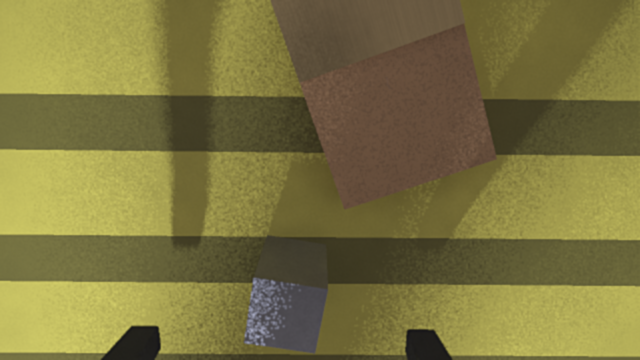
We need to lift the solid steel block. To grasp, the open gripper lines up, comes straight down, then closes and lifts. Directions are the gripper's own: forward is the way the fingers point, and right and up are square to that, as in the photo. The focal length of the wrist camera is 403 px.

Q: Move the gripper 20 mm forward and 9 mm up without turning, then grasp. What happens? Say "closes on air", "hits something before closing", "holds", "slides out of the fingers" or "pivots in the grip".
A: holds
